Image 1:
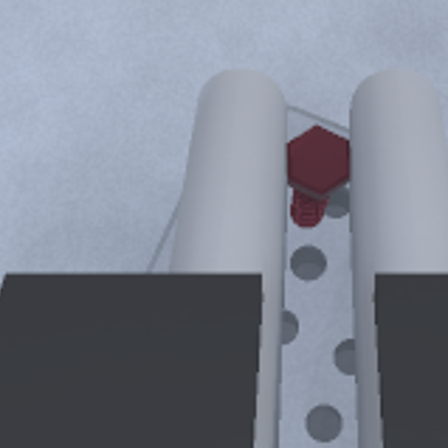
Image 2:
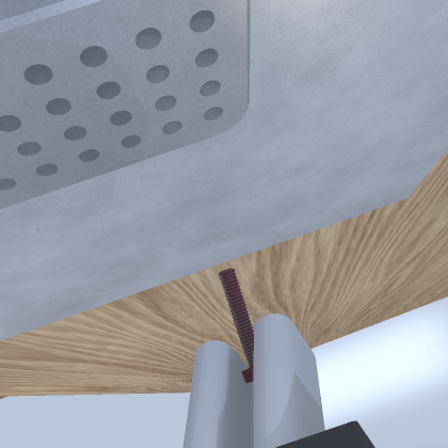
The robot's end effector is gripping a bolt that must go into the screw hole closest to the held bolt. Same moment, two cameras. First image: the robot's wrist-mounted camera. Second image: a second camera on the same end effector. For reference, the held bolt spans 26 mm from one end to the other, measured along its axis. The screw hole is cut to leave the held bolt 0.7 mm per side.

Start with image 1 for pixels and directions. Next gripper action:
Swing the bolt's rear end 3° to the left, pivoting on its tip. Move the bolt 1.6 mm toward the top of the picture. Then slide it straight in.
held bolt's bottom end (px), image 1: (306, 212)
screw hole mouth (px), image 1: (308, 263)
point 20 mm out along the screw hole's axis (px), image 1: (307, 238)
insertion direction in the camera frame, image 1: [0.00, 0.24, 0.97]
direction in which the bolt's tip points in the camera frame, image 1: [-0.06, 0.24, 0.97]
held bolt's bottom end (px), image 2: (226, 271)
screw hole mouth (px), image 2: (165, 103)
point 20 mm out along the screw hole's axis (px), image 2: (193, 176)
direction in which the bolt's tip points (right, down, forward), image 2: [-0.30, -0.95, 0.10]
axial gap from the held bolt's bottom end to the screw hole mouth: 44.7 mm
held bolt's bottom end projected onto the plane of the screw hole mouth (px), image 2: (161, 100)
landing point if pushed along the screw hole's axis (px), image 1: (309, 273)

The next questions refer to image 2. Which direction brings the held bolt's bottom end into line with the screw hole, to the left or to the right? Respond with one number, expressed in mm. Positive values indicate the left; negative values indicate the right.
-0.7
